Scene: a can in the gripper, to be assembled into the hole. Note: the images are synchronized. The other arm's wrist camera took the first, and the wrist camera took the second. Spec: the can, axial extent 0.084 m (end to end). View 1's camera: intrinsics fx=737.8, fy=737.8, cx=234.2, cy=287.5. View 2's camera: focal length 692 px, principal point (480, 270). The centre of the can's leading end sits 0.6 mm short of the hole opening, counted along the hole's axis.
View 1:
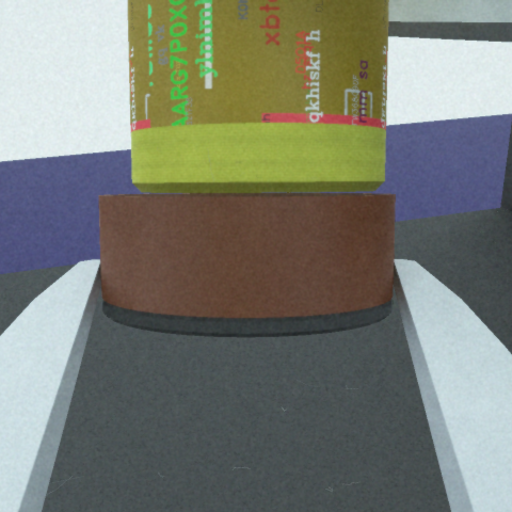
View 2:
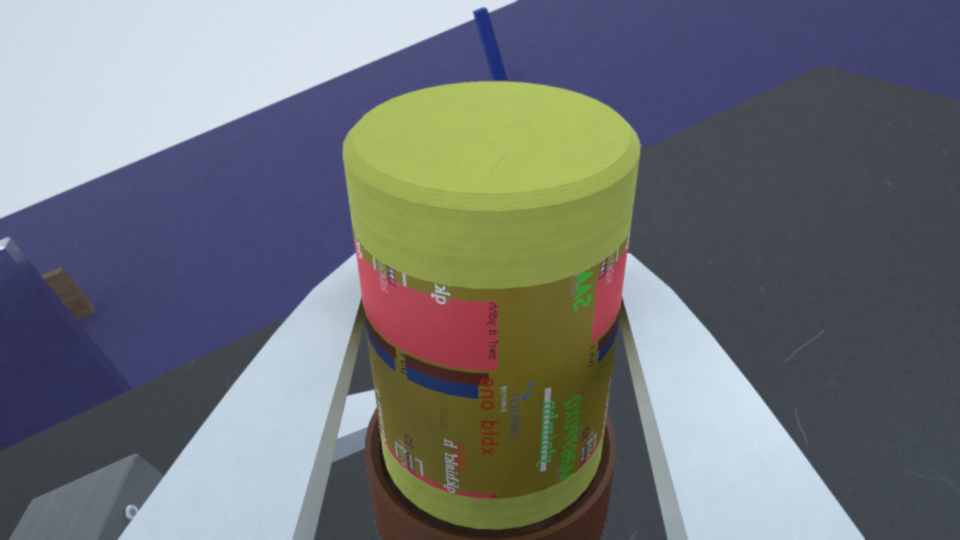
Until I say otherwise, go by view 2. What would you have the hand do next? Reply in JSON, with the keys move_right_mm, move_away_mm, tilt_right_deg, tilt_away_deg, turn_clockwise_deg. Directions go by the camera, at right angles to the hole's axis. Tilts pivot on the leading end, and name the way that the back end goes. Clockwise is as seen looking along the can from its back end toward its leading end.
{"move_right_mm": -0.5, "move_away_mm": 2.4, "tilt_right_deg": 0, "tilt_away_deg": 0, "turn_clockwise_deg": 0}
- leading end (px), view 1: (257, 191)
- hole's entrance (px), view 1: (246, 194)
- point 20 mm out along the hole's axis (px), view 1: (246, 101)
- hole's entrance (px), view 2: (489, 434)
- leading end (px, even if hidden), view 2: (492, 439)
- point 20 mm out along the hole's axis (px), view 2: (489, 377)
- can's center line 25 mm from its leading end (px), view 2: (491, 366)
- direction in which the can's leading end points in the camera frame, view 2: [0.01, 0.82, 0.57]
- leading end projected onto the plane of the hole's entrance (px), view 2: (492, 441)
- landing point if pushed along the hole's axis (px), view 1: (257, 194)

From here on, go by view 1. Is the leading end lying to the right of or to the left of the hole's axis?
right

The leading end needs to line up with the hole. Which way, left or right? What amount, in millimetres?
2 mm left
